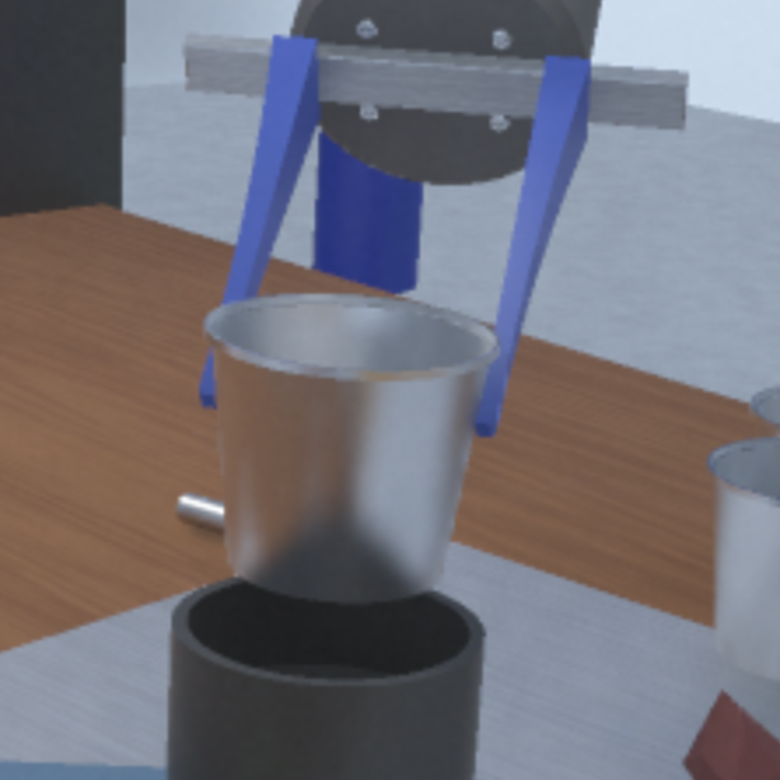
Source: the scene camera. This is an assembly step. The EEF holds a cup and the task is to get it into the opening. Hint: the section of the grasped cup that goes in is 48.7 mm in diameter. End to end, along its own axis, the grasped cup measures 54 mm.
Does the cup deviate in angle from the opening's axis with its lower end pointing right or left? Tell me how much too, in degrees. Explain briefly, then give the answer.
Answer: Lower end at (335, 563)
50 mm back along its center line: (350, 348)
If it were straight, that would be at (347, 347)
The difference has a component of 3.5 px right
At about 4.6 px/mm, that's 3.5 / 4.6 = 0.8 mm
Its rear end leans asin(0.8 / 50) = 1° that way, so its lower end points left
=> 1° left
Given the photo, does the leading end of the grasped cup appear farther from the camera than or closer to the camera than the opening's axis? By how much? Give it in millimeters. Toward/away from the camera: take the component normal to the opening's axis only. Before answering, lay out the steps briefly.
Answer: Lower end at (335, 563), opening at (328, 624)
Gap along the axis ≈ 2.5 mm
Pushed straight in, it lands at (334, 573)
Its miss has a component of 51.3 px farther from the camera
Scale that way ≈ 1.63 px/mm
Offset = 51.3 / 1.63 = 31.5 mm
=> 31.5 mm farther
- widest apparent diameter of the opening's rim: 283 px
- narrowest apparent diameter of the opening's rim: 104 px
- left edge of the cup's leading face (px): (227, 555)
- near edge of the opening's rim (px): (325, 679)
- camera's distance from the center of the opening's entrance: 51.7 cm
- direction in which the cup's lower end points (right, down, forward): [-0.05, 0.94, 0.33]
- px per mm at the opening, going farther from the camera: 1.7
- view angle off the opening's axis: 68°
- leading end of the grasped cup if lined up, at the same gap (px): (328, 613)
